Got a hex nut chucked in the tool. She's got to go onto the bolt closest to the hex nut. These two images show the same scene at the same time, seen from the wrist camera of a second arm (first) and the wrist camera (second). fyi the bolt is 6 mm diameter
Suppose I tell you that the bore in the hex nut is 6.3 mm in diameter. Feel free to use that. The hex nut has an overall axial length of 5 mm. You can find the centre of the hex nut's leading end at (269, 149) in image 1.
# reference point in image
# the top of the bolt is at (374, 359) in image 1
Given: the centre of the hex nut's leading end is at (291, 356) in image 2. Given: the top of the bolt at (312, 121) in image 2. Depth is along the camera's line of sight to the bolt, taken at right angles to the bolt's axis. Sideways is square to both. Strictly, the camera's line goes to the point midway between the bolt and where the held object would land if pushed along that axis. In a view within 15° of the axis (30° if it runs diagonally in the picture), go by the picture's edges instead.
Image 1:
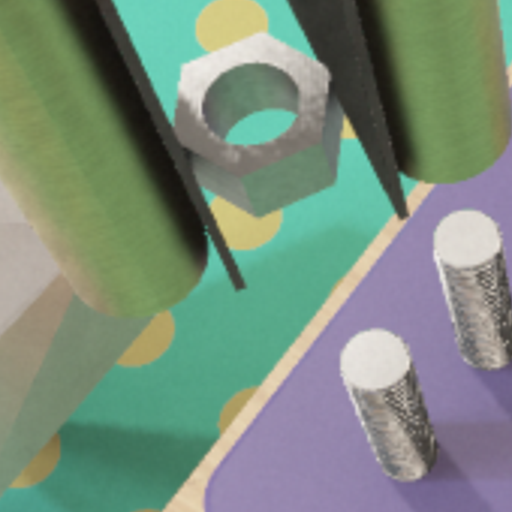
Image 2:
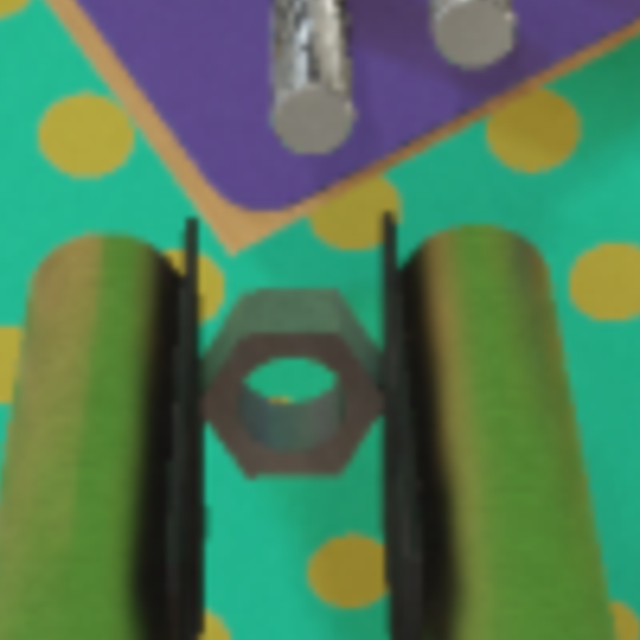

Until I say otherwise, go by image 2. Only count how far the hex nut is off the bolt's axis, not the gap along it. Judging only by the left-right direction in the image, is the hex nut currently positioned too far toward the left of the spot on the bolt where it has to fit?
Yes
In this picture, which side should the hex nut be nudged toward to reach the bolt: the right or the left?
It should be nudged toward the right.
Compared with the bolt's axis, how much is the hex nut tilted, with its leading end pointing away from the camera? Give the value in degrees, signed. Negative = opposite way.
+2
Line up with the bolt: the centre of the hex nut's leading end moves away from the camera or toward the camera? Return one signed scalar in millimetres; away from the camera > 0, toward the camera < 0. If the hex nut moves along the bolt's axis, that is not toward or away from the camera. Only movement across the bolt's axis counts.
+2
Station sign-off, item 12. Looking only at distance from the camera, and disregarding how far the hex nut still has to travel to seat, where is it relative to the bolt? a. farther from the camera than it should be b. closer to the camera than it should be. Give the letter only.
b
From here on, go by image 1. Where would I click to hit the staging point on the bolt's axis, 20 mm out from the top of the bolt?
(331, 239)
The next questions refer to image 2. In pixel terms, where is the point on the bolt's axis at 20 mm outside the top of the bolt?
(317, 279)
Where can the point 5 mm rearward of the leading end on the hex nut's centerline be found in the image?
(291, 404)
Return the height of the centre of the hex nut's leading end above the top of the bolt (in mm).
31 mm
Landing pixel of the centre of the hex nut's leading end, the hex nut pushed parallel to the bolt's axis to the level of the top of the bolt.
(288, 100)
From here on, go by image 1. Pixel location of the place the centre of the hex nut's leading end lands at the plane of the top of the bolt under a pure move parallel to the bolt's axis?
(347, 351)
